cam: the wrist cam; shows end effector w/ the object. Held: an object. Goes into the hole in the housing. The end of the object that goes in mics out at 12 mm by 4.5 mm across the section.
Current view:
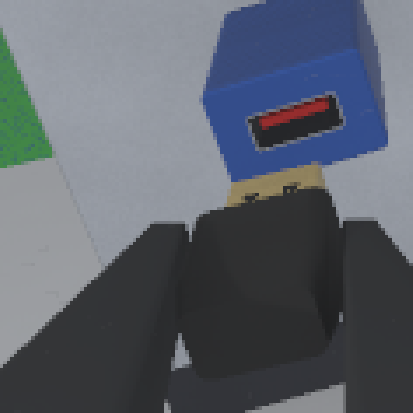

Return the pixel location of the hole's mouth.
[296, 121]

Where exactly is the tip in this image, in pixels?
[279, 186]

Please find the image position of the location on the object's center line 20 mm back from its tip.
[265, 267]

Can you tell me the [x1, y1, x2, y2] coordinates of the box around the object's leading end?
[230, 160, 328, 211]

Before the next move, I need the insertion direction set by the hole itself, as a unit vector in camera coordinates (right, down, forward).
[-0.07, -0.31, 0.95]

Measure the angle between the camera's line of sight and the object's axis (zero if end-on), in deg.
28.4°

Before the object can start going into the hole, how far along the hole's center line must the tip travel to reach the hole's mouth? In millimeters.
12.1 mm

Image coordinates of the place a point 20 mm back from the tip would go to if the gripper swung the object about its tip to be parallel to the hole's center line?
[272, 259]

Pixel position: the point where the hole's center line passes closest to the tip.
[293, 156]

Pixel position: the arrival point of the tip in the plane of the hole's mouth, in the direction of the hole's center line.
[283, 149]

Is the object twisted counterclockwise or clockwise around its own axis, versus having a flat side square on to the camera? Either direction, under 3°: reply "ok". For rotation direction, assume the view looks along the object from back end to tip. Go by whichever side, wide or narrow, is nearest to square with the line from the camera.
Counterclockwise

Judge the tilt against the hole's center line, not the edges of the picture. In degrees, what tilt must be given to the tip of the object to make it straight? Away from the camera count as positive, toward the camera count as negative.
+3.4°

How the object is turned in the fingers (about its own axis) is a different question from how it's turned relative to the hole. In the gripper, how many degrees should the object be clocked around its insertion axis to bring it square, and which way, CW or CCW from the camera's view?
15.5° CW

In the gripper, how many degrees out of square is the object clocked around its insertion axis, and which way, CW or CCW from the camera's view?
15.5° CCW

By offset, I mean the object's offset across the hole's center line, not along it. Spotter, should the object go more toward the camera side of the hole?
Yes

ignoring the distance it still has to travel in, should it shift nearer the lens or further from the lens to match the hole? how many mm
nearer the lens, 4.4 mm
